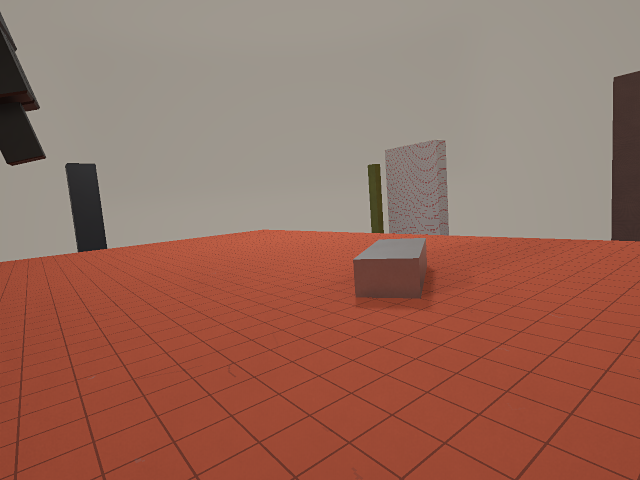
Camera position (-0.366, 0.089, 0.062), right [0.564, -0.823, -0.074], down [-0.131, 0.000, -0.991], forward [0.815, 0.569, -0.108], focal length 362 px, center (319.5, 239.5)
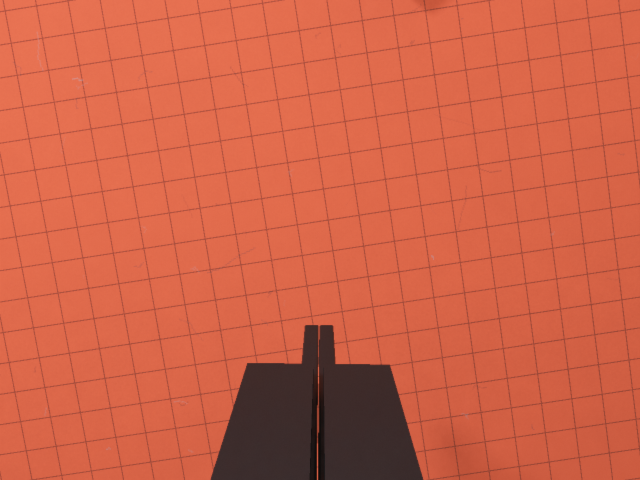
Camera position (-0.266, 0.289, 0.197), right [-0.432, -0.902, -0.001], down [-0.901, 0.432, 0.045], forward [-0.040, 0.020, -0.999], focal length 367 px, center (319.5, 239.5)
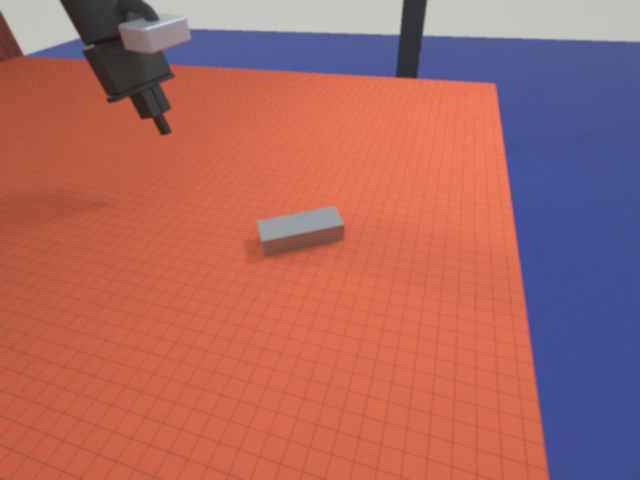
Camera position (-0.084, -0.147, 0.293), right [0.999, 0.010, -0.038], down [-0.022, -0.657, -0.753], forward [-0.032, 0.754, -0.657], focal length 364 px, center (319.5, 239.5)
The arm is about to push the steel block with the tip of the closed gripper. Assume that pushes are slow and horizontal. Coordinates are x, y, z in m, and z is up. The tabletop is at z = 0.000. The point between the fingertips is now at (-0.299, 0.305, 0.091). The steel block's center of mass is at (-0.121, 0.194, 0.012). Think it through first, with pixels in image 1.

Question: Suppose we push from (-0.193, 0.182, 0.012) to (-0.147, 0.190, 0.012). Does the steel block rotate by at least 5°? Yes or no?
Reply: Center of mass: (395, 263)
Path: (366, 288) to (386, 271)
The line of the push goes through the center of mass.
That leaves almost no lever to turn it.
Answer: No
